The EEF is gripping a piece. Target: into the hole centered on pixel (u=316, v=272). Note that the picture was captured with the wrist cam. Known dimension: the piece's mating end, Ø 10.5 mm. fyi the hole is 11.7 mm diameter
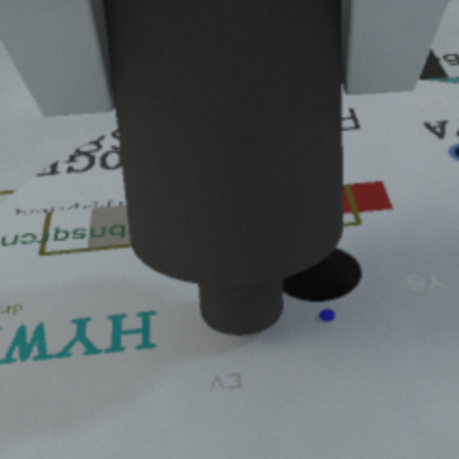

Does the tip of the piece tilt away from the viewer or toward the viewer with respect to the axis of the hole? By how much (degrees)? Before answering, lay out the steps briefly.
If it were straight, the piece would be seen about 49° from end-on
It's seen about 55° from end-on
Its upper end leans 55 - 49 = 6° away from the viewer, so its tip points toward the viewer
=> Toward, 6°
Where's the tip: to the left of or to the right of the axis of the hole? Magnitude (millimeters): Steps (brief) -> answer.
Tip at (242, 311), hole at (316, 272)
Gap along the axis ≈ 1.3 mm
Pushed straight in, it lands at (242, 319)
Its miss has a component of 76.2 px to the left
Scale that way ≈ 7.64 px/mm
Offset = 76.2 / 7.64 = 10.0 mm
=> Left, 10.0 mm
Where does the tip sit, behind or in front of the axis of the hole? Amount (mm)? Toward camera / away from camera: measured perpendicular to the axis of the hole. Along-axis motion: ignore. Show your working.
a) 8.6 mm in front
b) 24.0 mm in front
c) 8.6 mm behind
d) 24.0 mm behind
Tip at (242, 311), hole at (316, 272)
Gap along the axis ≈ 1.3 mm
Pushed straight in, it lands at (242, 319)
Its miss has a component of 43.7 px toward the viewer
Scale that way ≈ 5.08 px/mm
Offset = 43.7 / 5.08 = 8.6 mm
=> a
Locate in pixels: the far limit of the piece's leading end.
(242, 289)
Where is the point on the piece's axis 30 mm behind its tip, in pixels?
(228, 89)
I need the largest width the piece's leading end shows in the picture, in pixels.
79 px
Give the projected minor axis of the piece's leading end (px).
46 px
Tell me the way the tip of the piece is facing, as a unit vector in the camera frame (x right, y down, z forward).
[0.04, 0.93, 0.37]
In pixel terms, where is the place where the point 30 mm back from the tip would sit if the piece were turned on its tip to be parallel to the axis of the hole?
(226, 102)
